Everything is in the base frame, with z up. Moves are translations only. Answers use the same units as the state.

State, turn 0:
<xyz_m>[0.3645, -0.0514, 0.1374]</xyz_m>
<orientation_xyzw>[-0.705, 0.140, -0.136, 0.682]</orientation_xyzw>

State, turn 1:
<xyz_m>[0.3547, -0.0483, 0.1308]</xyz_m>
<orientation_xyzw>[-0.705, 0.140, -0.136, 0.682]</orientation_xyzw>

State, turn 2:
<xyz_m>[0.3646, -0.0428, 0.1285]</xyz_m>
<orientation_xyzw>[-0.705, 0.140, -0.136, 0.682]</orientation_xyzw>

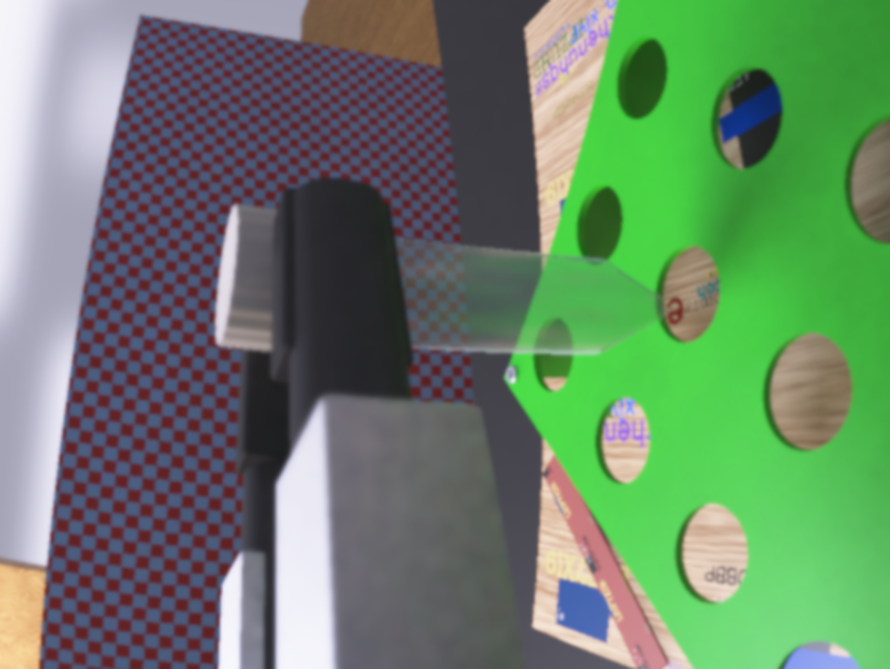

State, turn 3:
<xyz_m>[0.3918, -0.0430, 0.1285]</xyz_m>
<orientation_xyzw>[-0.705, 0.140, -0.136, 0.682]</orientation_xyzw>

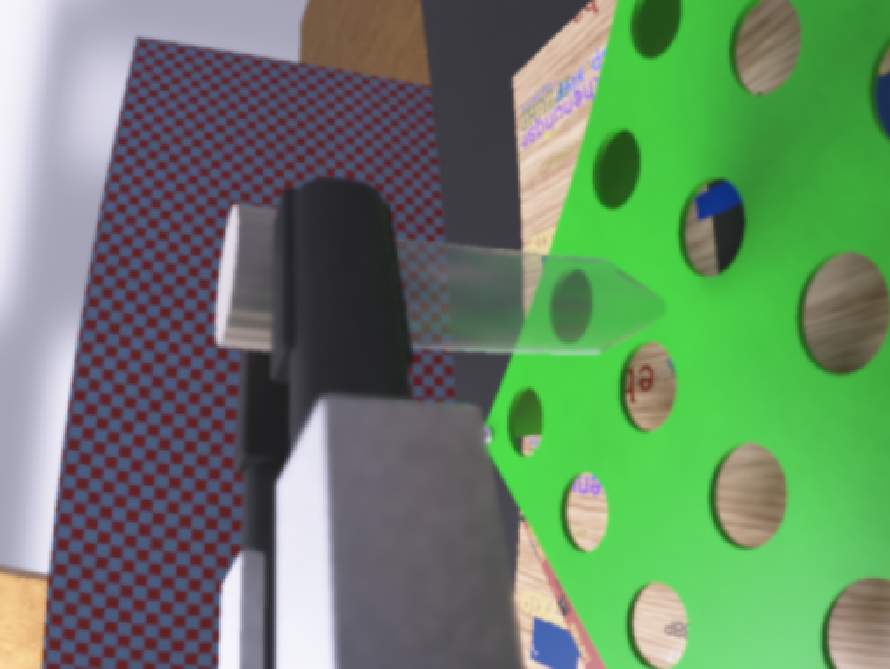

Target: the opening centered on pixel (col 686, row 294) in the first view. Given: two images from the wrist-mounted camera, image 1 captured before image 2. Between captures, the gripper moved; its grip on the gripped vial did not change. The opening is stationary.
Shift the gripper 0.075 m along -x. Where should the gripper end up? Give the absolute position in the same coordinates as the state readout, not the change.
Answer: [0.3168, -0.0430, 0.1285]
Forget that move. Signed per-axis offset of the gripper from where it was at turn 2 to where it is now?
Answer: [0.0272, -0.0002, 0.0000]
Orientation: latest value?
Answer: [-0.705, 0.140, -0.136, 0.682]
